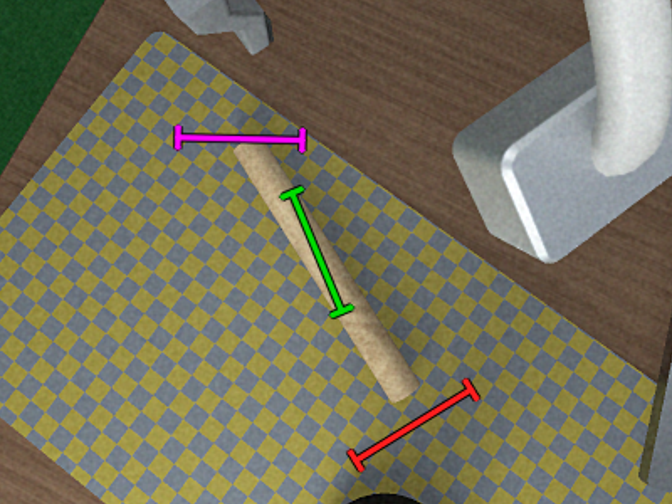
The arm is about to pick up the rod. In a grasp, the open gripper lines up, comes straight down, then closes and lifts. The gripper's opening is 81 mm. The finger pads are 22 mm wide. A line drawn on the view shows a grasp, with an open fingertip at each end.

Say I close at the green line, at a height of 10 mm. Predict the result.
A finger hits the rod on the way in.
